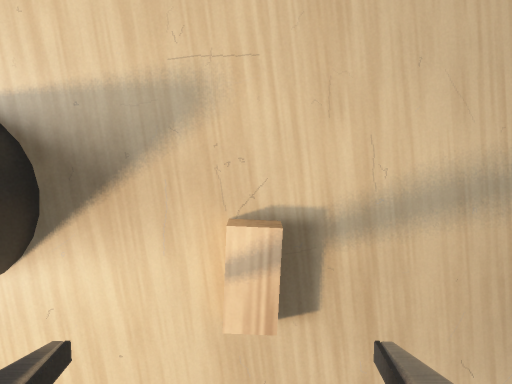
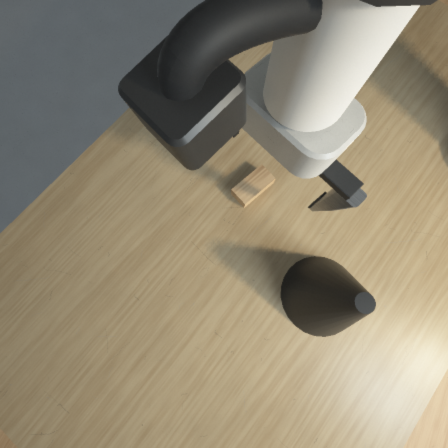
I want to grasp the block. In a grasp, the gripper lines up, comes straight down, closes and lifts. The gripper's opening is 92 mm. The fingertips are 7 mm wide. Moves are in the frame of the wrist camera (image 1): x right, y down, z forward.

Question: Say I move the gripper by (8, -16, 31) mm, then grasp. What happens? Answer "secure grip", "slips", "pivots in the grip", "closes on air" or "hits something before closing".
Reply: closes on air
